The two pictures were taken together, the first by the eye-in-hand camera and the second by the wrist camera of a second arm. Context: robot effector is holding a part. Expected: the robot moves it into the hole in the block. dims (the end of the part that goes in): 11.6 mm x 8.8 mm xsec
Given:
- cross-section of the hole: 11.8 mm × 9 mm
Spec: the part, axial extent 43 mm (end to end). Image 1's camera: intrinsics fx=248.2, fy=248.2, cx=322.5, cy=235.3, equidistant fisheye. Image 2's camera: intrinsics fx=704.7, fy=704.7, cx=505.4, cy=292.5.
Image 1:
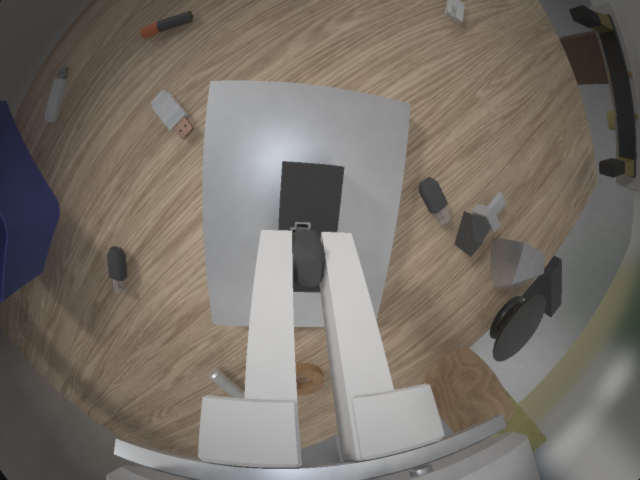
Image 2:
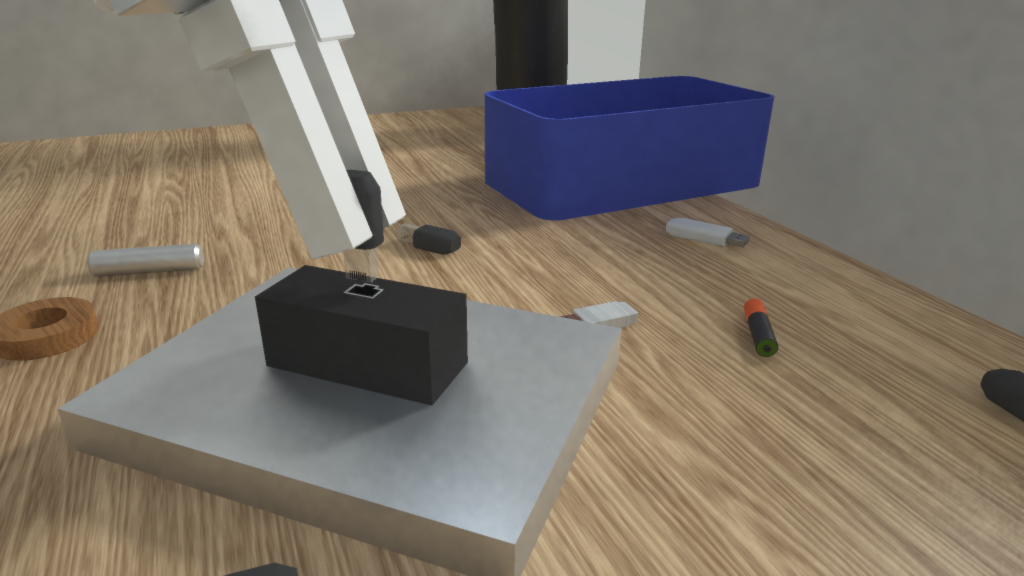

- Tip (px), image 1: (302, 237)
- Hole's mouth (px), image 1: (301, 234)
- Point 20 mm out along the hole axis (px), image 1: (305, 246)
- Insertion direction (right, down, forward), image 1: [-0.17, -0.30, 0.94]
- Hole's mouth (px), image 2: (363, 291)
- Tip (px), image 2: (362, 277)
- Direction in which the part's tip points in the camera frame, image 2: [-0.01, 0.91, 0.41]
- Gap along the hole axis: 6 mm
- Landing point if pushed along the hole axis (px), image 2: (363, 291)
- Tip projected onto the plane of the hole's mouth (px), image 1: (301, 234)

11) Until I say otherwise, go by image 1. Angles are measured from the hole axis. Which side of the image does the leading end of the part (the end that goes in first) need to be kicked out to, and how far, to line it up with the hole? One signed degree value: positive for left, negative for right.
2°

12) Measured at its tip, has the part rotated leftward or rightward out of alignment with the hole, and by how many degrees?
Rightward, 2°

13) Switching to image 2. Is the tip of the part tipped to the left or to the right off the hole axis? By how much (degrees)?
Left, 1°
